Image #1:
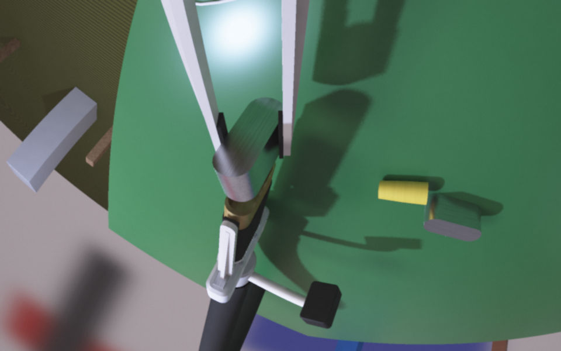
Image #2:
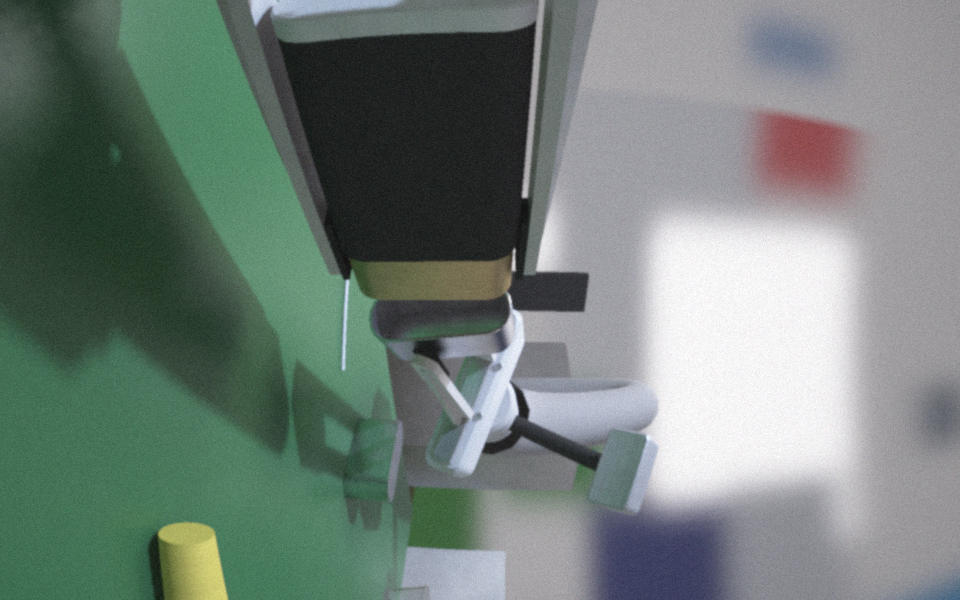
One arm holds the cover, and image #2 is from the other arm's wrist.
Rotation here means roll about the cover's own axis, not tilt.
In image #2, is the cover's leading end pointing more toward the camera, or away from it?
Toward

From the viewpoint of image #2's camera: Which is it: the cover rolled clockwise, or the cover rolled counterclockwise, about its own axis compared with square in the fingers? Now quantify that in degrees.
Counterclockwise, 25 degrees

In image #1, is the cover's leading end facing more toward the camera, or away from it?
Away
